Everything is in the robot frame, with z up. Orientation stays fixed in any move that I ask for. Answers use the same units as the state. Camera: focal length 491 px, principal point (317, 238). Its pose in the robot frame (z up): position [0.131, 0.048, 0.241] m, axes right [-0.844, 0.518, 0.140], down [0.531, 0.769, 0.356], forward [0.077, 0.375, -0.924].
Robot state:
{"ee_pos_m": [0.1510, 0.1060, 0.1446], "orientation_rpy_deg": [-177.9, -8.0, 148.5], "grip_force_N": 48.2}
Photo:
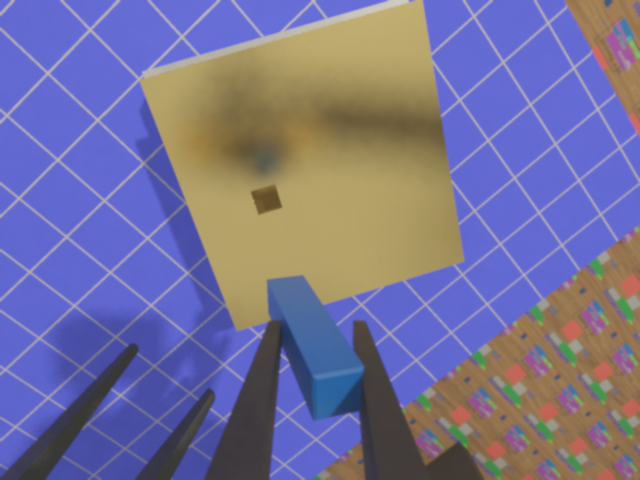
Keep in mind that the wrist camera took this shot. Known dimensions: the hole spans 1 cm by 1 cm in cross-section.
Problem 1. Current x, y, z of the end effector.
[0.1510, 0.1060, 0.1446]

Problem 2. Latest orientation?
[-177.9, -8.0, 148.5]

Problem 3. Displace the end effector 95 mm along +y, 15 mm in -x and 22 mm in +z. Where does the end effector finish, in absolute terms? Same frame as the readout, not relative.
[0.1360, 0.2010, 0.1666]
